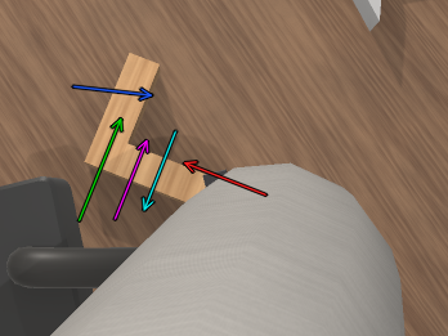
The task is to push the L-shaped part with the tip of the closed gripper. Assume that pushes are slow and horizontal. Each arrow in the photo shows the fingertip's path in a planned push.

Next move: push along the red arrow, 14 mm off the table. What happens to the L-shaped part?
It slides along with almost no turn.
